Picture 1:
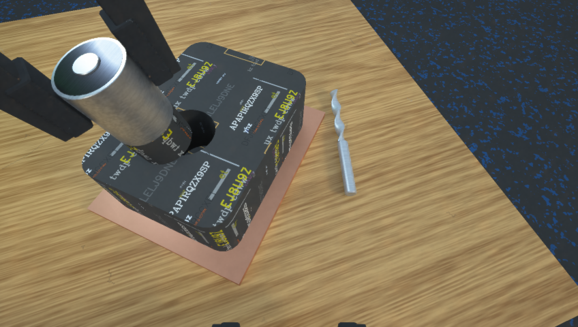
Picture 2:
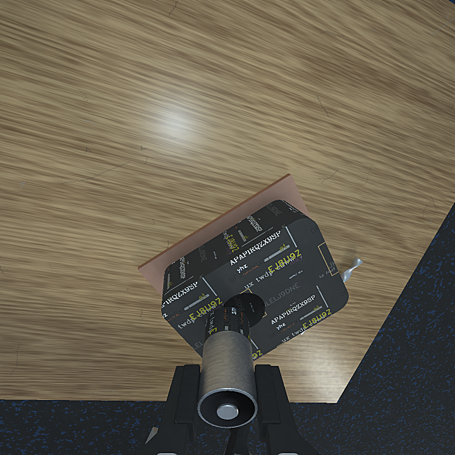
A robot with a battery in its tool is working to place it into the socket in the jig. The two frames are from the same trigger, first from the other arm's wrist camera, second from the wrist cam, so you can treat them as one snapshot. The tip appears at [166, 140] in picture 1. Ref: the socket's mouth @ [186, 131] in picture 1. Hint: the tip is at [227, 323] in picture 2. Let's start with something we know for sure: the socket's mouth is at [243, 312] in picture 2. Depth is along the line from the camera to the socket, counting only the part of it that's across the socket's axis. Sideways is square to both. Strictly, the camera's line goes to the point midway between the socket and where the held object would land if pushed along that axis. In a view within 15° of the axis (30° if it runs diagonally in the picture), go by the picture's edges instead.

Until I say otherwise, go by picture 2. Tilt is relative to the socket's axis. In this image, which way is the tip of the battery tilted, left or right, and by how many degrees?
Right, 10 degrees
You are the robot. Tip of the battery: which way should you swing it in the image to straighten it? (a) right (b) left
b
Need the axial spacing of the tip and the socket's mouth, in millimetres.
4.7 mm
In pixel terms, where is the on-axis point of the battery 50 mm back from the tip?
[227, 409]
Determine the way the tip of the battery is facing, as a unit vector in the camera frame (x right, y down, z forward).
[0.00, -0.38, 0.92]
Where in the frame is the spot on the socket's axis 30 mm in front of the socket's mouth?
[257, 350]
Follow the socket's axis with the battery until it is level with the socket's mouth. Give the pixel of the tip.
[226, 318]
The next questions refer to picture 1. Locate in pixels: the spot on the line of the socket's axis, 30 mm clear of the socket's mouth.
[166, 87]
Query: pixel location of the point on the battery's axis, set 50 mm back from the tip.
[88, 66]
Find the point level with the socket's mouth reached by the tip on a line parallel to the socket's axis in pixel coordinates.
[169, 145]
